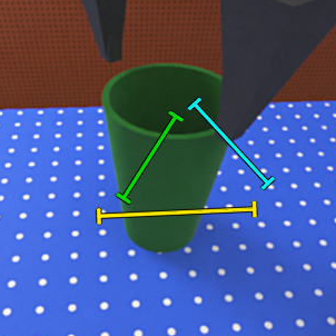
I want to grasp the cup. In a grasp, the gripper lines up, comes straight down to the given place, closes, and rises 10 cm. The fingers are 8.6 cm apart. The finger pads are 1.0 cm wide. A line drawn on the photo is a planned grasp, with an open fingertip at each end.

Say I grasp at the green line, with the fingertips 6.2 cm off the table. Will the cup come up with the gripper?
Yes
